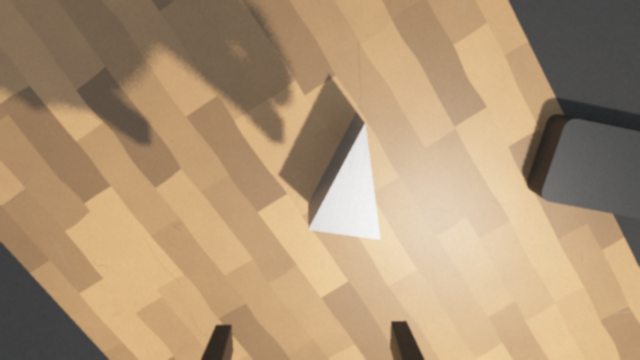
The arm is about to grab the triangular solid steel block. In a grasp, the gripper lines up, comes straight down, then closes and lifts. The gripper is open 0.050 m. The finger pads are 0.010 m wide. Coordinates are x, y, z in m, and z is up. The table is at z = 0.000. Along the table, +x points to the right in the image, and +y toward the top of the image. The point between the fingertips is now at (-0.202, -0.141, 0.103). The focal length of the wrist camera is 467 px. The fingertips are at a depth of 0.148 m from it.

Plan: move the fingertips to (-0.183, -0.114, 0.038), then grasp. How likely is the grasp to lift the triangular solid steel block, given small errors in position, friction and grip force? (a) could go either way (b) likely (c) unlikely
a
